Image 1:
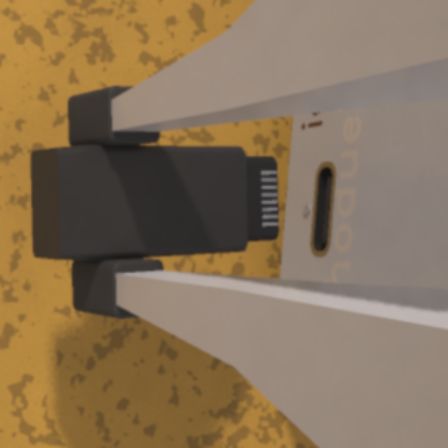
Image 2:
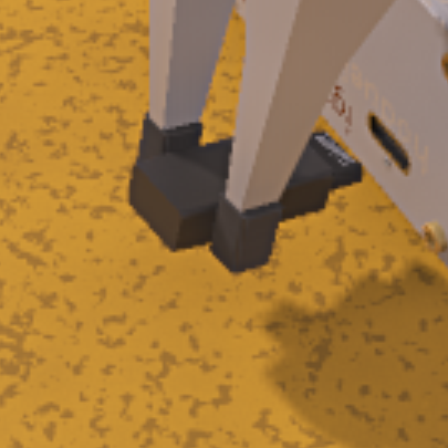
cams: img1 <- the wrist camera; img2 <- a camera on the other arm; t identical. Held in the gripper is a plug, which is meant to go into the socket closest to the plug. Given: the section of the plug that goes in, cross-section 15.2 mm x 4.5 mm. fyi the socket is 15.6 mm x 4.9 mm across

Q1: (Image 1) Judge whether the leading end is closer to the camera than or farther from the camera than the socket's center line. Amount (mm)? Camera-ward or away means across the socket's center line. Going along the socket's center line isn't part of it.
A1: Farther, 0.1 mm

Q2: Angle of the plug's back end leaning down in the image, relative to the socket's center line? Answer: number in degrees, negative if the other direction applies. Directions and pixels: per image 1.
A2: 6

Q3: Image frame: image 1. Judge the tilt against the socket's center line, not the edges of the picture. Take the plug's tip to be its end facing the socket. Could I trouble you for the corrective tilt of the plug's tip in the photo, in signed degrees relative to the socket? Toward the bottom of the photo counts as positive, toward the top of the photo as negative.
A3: +6°

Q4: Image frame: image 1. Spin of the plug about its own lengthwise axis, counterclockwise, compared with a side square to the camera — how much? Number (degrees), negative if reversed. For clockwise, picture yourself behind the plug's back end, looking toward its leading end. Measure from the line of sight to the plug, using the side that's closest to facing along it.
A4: 0

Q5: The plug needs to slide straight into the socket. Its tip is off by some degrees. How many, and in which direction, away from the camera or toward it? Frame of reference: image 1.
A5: 13 degrees, away from the camera.

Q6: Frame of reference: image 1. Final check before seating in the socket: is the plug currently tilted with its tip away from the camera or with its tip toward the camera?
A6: It is tilted with its tip 13° away from the camera.
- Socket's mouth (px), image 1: x=323, y=209
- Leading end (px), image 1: x=270, y=198
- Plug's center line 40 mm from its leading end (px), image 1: x=77, y=203
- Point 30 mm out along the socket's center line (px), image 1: x=172, y=191
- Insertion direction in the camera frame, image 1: [0.95, 0.11, 0.28]
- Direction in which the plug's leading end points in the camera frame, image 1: [0.87, -0.01, 0.49]
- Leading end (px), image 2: x=341, y=155
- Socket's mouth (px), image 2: x=388, y=142
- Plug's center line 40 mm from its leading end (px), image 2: x=179, y=200
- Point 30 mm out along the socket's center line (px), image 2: x=259, y=187
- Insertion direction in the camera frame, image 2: [0.88, -0.30, 0.36]
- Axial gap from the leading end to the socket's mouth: 10.8 mm
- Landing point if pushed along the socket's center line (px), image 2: x=386, y=140
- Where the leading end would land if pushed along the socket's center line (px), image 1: x=323, y=204
